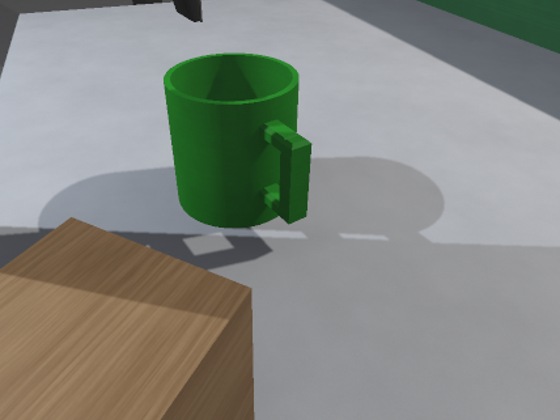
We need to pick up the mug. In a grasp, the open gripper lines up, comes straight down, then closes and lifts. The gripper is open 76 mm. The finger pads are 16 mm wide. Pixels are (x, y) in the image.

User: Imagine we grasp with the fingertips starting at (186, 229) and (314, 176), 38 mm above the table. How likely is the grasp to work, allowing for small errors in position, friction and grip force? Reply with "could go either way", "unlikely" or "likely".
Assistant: likely
